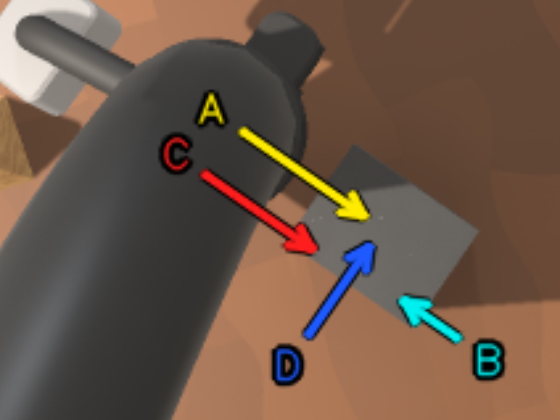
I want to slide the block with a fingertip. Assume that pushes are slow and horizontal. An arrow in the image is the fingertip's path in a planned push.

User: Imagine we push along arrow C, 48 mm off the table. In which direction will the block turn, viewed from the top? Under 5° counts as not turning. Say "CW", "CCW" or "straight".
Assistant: CCW
